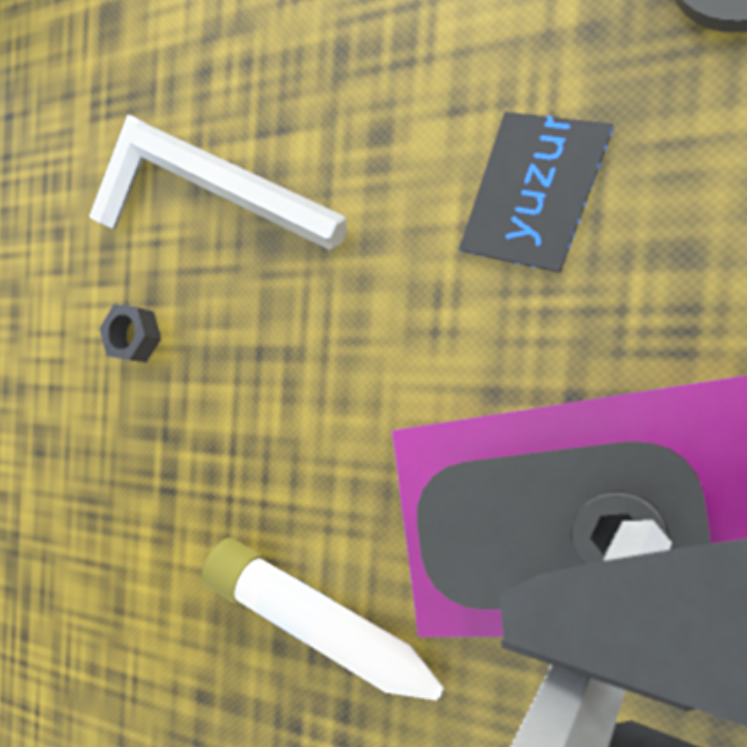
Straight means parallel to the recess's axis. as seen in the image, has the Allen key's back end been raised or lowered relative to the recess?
it's been lowered.

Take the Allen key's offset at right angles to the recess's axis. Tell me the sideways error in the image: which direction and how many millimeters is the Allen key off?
Right, 4.5 mm

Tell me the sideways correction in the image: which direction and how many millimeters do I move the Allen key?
Left, 4.5 mm

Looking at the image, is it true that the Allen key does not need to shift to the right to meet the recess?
Yes

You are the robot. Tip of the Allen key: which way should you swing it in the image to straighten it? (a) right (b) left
b
